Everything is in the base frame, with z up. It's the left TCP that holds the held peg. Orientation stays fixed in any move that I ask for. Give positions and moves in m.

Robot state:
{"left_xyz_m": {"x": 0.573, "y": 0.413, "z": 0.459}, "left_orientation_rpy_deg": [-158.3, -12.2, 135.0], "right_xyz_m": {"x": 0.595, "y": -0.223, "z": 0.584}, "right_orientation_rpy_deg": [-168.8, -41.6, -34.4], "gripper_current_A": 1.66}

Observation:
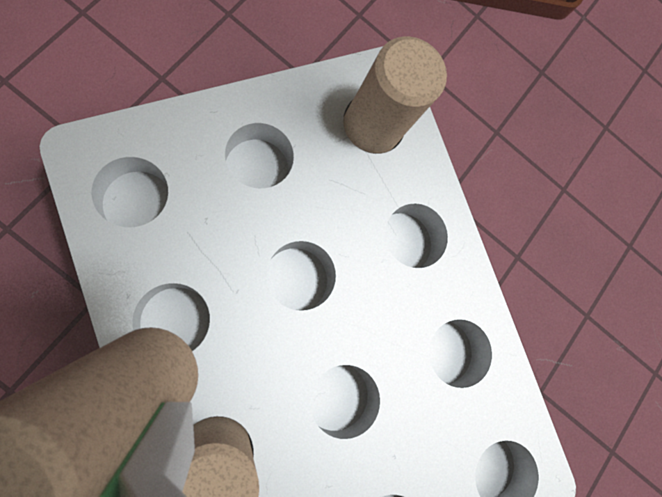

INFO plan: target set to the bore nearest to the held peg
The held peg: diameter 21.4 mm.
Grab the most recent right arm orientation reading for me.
[-168.8, -41.6, -34.4]
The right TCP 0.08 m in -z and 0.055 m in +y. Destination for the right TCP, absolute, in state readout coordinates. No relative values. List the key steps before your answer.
Now at {"x": 0.595, "y": -0.223, "z": 0.584}
Move by {"x": 0.000, "y": 0.055, "z": -0.080}
x: 0.595 + 0.000 = 0.595
y: -0.223 + 0.055 = -0.168
z: 0.584 - 0.080 = 0.504
So: {"x": 0.595, "y": -0.168, "z": 0.504}
